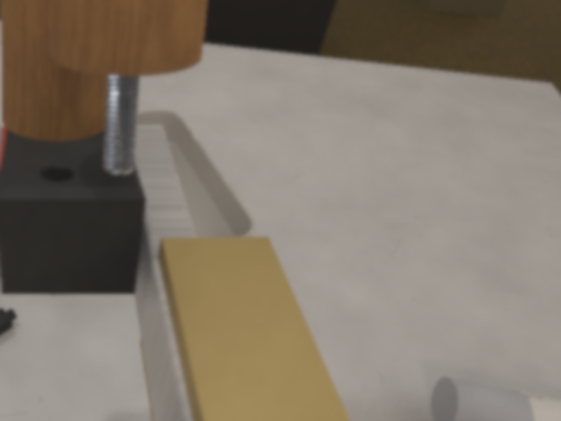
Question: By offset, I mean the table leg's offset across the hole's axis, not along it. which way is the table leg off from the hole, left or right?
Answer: right
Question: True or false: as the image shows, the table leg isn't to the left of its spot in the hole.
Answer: True
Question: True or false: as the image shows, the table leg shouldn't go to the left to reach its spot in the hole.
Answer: False
